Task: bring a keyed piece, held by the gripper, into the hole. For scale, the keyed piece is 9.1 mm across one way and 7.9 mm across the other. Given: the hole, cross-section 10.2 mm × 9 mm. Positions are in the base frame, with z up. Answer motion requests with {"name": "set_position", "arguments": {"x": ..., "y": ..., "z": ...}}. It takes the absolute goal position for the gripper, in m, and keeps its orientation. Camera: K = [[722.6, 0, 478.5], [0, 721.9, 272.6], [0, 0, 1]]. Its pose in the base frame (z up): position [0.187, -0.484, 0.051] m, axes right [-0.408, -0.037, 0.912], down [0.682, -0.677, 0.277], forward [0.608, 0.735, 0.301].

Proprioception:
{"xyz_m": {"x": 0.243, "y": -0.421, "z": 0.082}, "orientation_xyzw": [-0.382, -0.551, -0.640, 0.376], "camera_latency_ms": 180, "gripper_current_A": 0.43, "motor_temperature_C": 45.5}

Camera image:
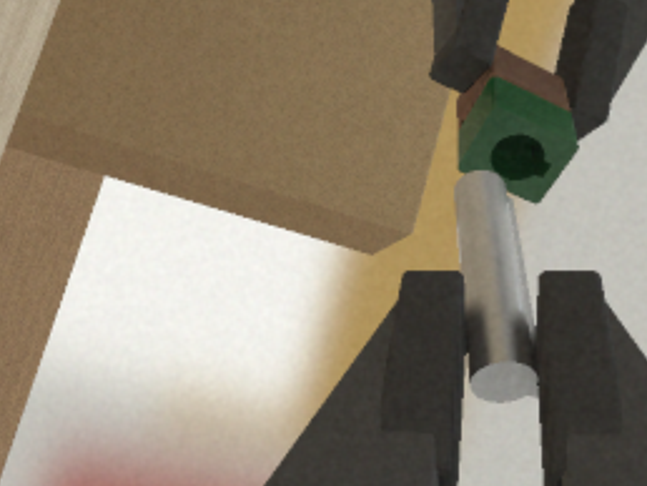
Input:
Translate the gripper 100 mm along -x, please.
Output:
{"name": "set_position", "arguments": {"x": 0.143, "y": -0.421, "z": 0.082}}
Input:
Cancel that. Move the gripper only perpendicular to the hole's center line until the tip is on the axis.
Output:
{"name": "set_position", "arguments": {"x": 0.242, "y": -0.421, "z": 0.089}}
